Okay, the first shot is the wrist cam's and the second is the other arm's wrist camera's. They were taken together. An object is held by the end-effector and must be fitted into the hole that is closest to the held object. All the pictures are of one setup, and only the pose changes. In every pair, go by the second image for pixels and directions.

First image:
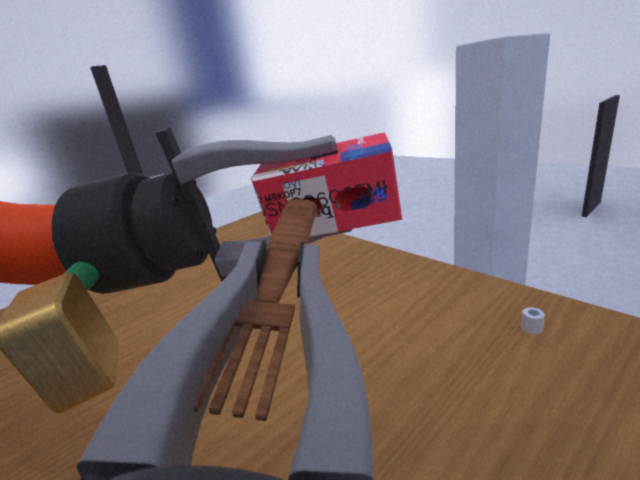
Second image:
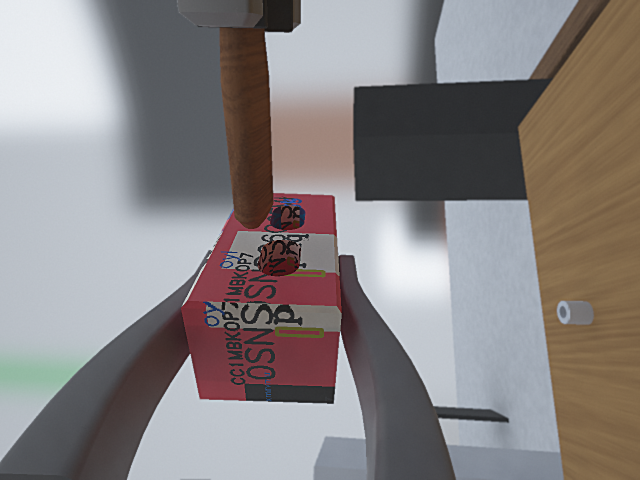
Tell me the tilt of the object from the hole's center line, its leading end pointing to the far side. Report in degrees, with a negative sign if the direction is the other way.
3
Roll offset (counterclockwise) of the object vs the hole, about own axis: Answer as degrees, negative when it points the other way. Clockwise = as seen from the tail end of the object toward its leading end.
-16
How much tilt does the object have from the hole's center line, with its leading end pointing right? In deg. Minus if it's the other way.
0
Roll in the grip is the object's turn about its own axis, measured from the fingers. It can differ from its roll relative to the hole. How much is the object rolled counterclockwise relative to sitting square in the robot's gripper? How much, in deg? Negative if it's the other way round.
0
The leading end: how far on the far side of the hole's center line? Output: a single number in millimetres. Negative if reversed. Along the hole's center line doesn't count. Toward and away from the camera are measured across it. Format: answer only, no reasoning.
3
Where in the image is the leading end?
(255, 221)
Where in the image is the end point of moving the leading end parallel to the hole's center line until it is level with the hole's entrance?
(257, 251)
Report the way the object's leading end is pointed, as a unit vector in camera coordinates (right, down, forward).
[-0.04, 0.84, 0.55]
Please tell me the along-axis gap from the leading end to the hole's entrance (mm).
11

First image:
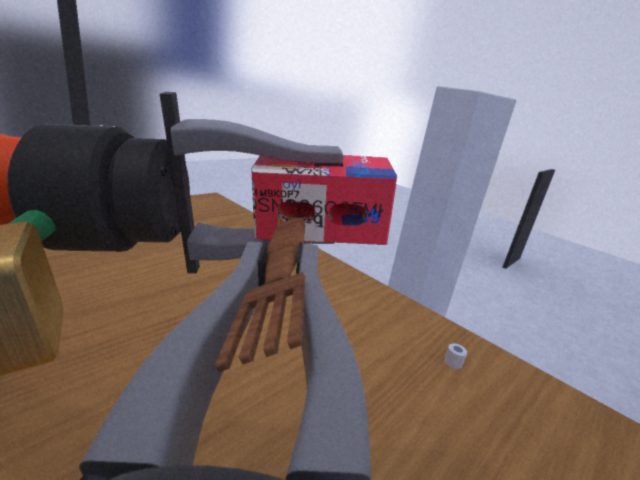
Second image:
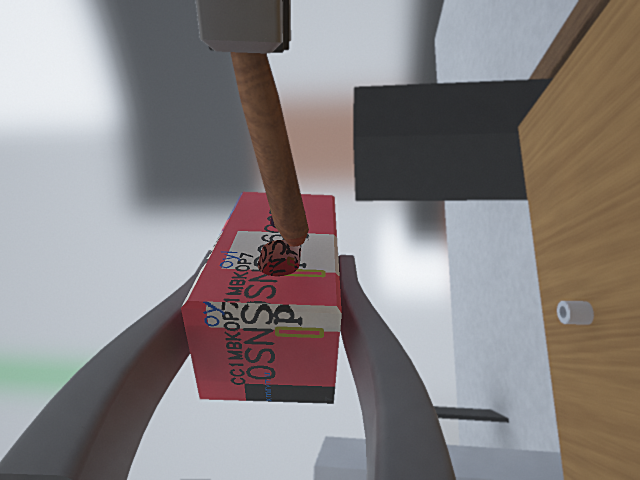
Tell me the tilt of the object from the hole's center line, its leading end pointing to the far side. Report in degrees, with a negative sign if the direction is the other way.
-3
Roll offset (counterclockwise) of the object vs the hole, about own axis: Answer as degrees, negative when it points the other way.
22
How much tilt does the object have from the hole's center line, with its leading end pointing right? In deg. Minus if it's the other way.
12
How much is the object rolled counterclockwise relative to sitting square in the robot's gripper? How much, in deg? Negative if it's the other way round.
22
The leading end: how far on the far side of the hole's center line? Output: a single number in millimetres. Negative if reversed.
-3
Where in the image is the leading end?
(294, 239)
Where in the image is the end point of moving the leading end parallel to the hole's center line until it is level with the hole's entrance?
(294, 261)
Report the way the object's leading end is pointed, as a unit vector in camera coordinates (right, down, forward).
[0.18, 0.87, 0.46]
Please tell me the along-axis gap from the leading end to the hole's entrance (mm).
7

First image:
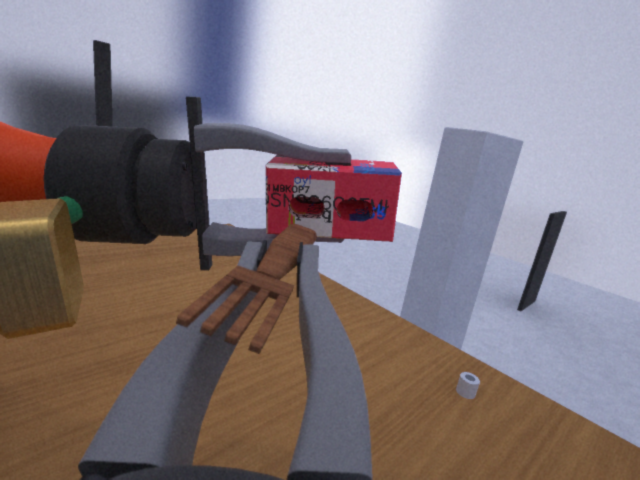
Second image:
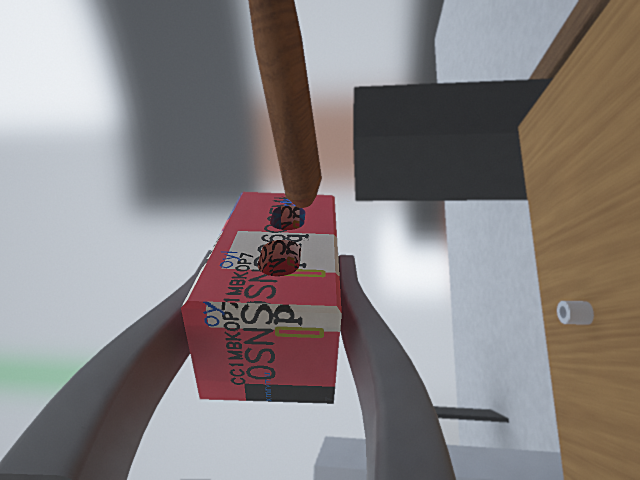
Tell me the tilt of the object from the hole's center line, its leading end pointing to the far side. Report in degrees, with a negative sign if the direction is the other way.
3
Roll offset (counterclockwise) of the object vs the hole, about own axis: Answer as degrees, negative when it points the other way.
-15
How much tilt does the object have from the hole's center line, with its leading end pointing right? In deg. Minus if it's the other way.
10
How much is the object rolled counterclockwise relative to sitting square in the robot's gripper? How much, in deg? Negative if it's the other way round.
-16
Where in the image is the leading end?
(306, 199)
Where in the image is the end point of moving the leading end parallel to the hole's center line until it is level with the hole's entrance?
(305, 257)
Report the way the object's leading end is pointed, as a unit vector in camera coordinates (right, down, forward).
[0.13, 0.83, 0.54]
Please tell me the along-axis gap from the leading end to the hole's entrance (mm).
19
